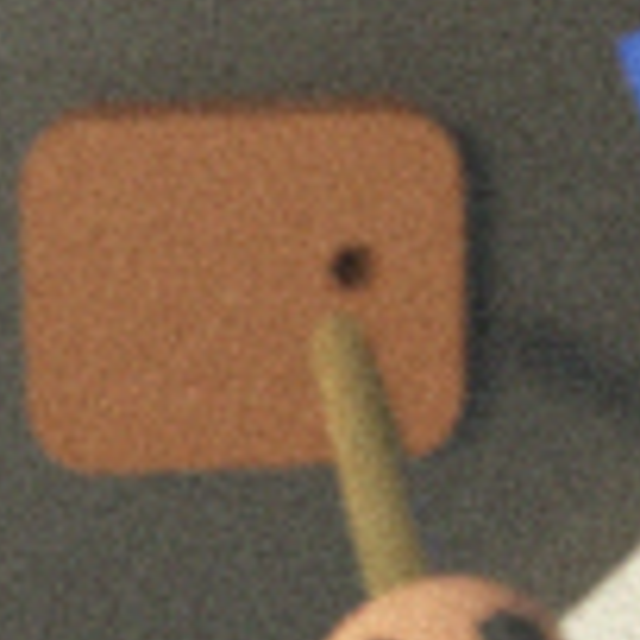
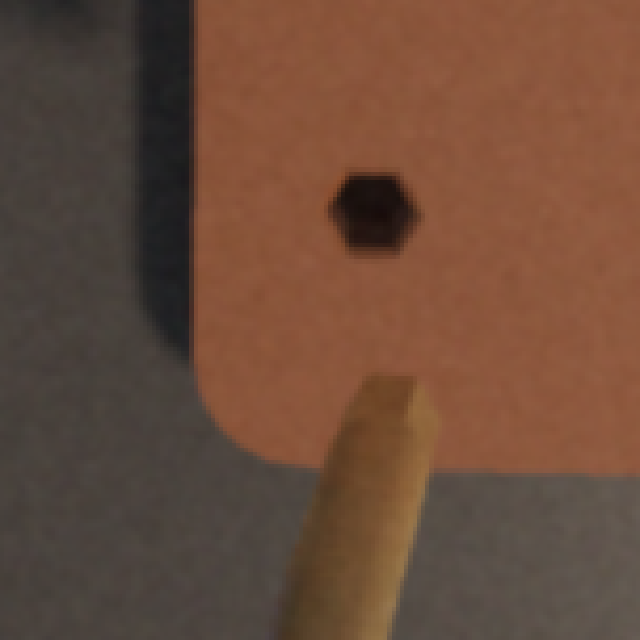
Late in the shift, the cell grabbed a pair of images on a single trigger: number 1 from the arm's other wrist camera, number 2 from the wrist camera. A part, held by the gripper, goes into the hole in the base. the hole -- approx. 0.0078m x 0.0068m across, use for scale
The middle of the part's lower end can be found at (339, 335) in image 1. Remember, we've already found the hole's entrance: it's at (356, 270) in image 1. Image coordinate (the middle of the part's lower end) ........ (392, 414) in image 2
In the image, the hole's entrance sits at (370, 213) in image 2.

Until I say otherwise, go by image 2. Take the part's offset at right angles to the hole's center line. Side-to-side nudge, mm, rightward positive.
-1 mm

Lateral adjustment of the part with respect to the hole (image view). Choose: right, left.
Left

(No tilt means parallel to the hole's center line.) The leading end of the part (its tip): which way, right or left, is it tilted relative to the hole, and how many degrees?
Right, 7°

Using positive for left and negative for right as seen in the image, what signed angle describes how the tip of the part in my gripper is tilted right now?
-7°

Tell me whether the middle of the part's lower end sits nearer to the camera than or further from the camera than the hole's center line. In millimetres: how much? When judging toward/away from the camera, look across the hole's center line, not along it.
further, 4 mm

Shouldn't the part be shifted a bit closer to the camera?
Yes

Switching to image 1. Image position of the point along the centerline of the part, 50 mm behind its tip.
(388, 515)

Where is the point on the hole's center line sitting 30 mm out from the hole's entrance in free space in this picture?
(352, 348)

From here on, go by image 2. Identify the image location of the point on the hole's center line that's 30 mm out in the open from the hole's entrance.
(374, 330)

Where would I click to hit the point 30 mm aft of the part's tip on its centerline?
(344, 575)

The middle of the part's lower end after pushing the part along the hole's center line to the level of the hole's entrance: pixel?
(385, 262)

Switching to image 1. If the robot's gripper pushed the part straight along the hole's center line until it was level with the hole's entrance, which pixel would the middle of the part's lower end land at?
(346, 241)
